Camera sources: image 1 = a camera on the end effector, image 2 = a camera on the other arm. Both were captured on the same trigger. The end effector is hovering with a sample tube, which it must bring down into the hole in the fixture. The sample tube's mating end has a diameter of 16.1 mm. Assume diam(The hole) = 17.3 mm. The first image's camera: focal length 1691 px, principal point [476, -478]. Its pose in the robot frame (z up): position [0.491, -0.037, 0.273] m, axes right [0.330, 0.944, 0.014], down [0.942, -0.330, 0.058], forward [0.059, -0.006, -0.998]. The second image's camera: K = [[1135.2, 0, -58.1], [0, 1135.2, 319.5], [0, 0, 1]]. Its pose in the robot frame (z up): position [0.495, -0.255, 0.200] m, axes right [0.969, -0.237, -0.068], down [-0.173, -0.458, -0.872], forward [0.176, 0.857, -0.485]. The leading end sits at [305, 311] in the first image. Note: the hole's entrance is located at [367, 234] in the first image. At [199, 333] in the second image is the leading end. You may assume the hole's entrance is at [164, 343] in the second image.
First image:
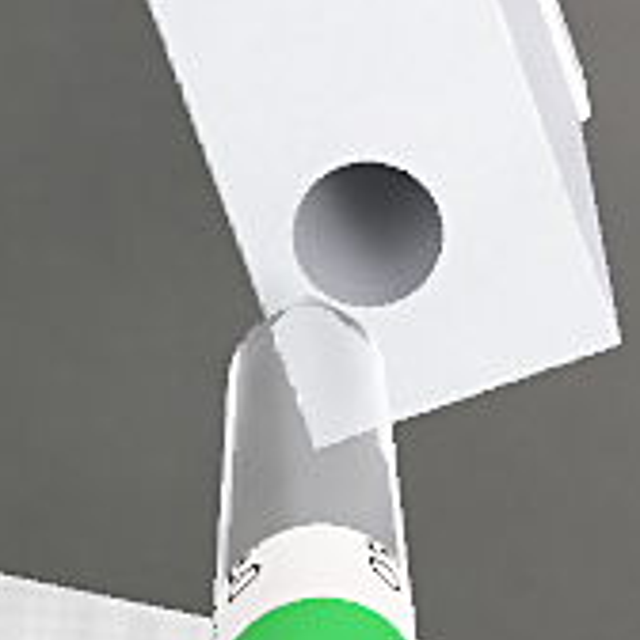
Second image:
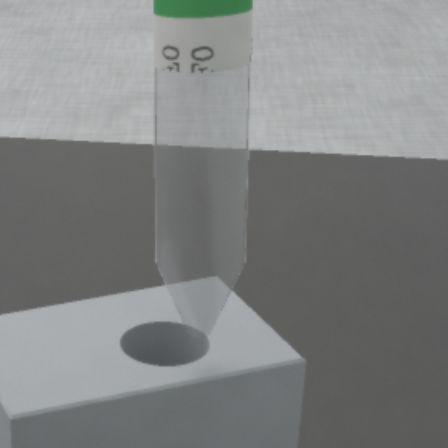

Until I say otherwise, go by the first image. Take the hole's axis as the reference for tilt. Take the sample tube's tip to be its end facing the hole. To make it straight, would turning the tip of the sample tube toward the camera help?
Yes

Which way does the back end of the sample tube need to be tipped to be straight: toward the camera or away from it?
The back end needs to be tipped away from the camera.

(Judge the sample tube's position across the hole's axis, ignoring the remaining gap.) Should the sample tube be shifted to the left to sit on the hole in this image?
No

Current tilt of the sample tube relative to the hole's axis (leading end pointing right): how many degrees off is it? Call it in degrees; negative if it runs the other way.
-5.5

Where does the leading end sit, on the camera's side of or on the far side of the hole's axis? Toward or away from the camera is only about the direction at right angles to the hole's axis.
Far side

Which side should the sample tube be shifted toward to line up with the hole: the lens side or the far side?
the lens side
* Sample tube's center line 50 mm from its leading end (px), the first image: [313, 617]
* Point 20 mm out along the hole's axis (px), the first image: [358, 327]
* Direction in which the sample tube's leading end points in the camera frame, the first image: [-0.11, -0.04, 0.99]
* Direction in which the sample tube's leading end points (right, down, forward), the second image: [0.08, 0.92, 0.39]
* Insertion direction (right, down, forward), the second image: [0.07, 0.87, 0.48]
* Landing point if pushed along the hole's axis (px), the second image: [197, 360]
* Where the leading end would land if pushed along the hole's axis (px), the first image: [309, 283]
